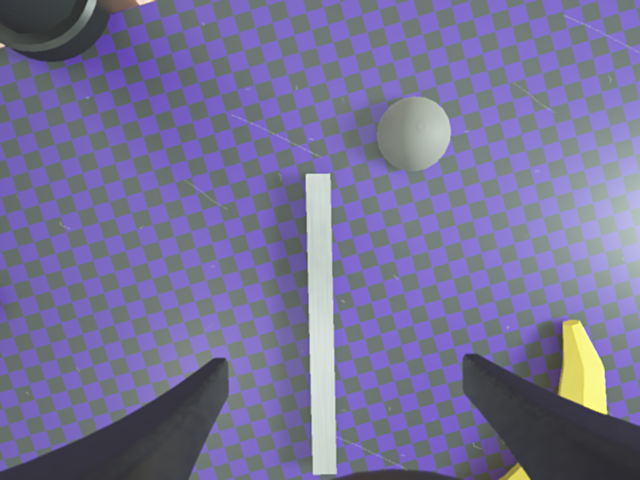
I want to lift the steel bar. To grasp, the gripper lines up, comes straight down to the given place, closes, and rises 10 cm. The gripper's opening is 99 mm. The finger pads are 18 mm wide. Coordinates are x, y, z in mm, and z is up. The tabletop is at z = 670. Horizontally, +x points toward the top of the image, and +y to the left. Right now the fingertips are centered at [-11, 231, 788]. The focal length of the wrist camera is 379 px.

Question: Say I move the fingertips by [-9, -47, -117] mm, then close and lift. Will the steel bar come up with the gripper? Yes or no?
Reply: No

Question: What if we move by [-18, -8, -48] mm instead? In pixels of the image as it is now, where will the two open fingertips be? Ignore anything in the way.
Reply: [265, 372] and [443, 369]

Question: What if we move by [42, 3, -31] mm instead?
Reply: [236, 269] and [435, 266]
